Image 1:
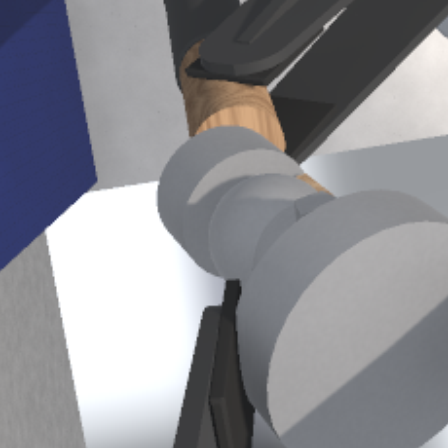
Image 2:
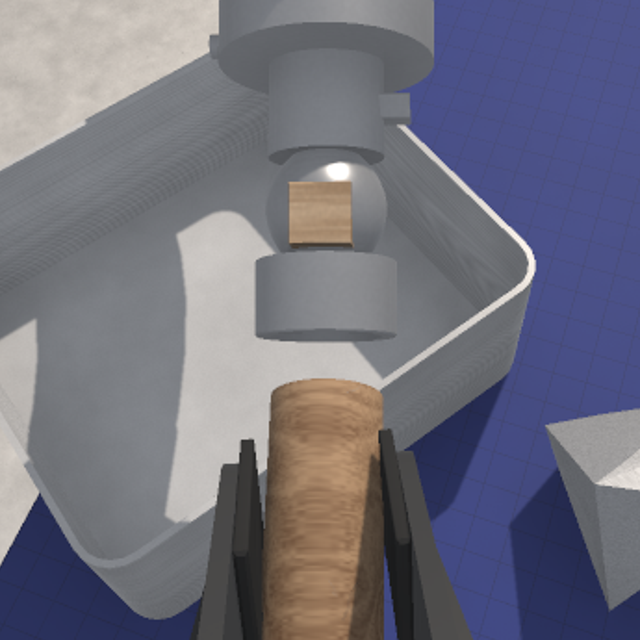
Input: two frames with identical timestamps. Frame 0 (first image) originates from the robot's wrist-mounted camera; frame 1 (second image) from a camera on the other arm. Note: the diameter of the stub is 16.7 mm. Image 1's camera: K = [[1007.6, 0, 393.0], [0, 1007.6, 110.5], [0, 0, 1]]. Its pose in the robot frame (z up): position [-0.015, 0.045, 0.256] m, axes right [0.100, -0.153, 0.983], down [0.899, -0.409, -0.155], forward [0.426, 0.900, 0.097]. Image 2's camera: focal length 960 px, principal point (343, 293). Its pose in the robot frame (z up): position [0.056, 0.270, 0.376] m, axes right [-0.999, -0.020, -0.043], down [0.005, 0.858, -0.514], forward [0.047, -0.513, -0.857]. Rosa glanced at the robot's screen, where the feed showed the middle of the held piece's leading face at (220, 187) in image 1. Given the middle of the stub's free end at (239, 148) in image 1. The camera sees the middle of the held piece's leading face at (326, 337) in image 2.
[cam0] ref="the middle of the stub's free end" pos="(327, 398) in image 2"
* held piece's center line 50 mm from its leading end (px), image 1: (372, 330)
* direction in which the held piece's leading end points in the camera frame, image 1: [-0.53, -0.31, 0.79]
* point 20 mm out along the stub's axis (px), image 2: (329, 277)
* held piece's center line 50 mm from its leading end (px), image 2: (326, 34)
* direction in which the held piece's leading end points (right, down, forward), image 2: [0.00, 0.99, -0.13]
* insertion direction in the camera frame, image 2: [-0.02, 0.90, -0.43]
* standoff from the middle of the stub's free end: 12 mm
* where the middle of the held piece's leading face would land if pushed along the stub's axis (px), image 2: (324, 408)
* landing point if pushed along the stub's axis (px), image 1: (214, 157)

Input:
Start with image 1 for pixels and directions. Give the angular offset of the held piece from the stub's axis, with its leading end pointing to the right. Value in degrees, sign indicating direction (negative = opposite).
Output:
-18

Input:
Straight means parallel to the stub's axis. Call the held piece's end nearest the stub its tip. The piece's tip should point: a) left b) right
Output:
b

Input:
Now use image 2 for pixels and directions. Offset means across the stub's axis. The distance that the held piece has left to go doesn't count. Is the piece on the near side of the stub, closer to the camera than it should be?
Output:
No

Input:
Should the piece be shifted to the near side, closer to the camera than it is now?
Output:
Yes
